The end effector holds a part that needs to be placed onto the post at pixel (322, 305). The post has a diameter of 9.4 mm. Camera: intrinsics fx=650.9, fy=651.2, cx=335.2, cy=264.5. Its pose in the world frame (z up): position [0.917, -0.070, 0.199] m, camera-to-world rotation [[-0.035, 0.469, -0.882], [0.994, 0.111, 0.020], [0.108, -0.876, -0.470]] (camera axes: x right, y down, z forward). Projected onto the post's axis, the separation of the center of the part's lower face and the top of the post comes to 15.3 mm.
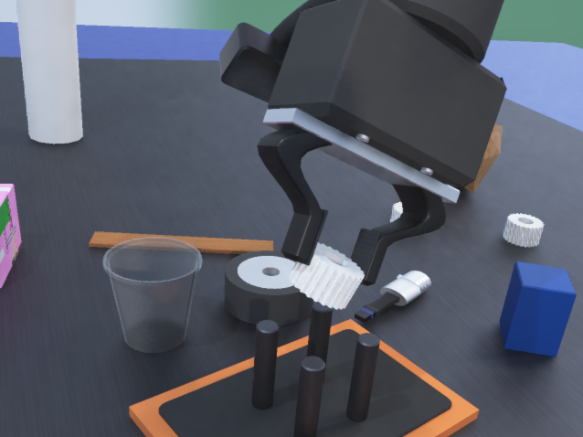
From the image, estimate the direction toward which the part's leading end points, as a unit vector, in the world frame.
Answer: [0.17, -0.39, -0.90]

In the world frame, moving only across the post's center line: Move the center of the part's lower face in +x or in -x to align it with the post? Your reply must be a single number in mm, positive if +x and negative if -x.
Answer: -13.6

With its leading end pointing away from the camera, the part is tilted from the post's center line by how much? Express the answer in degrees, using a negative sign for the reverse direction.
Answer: -10.7

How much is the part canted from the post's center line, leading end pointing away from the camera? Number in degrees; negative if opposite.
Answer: -10.7

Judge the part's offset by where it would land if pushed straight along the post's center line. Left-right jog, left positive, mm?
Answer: -2.9 mm

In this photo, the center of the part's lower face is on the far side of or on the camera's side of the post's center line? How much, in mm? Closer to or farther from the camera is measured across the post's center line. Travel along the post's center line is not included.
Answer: 13.6 mm to the camera's side

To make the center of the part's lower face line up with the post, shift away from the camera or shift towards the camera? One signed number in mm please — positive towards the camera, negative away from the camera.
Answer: -13.6

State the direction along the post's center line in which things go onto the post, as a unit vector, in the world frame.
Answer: [0.00, 0.00, -1.00]

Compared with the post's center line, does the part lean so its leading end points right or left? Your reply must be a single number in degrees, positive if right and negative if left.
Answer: -23.0

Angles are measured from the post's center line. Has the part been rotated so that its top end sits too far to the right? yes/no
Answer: yes

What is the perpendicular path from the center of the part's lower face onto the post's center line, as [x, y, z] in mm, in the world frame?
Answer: [-13.6, 2.9, 0.0]
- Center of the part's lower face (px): (317,290)
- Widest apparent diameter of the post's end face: 19 px
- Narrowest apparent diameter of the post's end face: 10 px
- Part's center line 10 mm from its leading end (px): (329,270)
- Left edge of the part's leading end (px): (291,276)
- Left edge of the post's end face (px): (313,304)
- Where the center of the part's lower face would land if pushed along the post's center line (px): (314,321)
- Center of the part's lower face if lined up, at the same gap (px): (326,275)
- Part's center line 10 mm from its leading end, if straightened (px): (319,269)
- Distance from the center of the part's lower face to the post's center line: 13.9 mm
